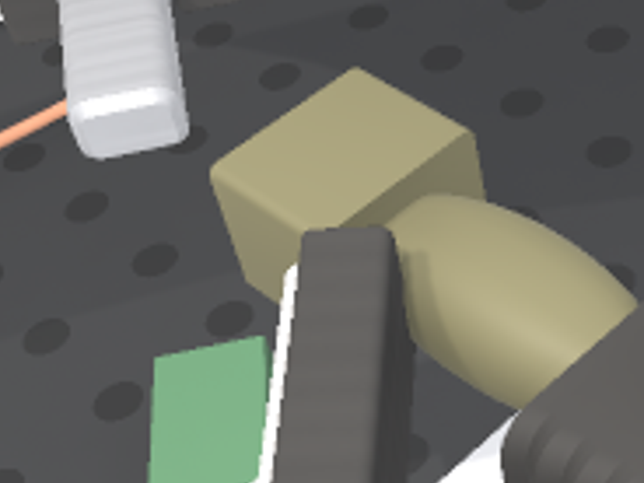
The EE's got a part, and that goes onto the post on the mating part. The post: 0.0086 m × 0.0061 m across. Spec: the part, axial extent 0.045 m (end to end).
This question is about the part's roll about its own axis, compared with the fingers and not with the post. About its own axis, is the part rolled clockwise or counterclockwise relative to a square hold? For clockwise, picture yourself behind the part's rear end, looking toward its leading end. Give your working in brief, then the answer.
Across its leading end, its midline runs from (226,229) to (372,124)
Square in the fingers, that would run from (224,225) to (373,128)
So it's rolled about 3° counterclockwise
So: Counterclockwise
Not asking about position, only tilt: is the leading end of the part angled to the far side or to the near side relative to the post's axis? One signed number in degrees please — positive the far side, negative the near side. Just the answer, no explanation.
+9
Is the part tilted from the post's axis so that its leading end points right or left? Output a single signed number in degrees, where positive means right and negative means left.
-32
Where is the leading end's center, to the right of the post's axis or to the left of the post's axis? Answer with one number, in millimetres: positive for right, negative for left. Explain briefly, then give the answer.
Leading end at (301,175), post at (130,130)
Gap along the axis ≈ 8.4 mm
Pushed straight on, it lands at (286,103)
Its miss has a component of 158.5 px right
Scale that way ≈ 13.04 px/mm
Offset = 158.5 / 13.04 = 12.2 mm
So: +12.2
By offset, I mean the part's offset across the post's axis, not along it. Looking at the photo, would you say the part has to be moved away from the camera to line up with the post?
Yes
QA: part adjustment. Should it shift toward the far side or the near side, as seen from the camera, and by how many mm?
Far side, 0.9 mm
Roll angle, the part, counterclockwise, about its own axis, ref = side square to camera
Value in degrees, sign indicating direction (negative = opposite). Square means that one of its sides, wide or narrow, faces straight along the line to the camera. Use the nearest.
-31
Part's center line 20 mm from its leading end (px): (487,292)
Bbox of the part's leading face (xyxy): [204, 61, 386, 287]
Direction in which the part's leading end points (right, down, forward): [-0.74, -0.47, 0.49]
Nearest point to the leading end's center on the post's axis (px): (138,205)
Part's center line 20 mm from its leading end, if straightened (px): (343,376)
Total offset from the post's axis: 12.2 mm
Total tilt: 33°
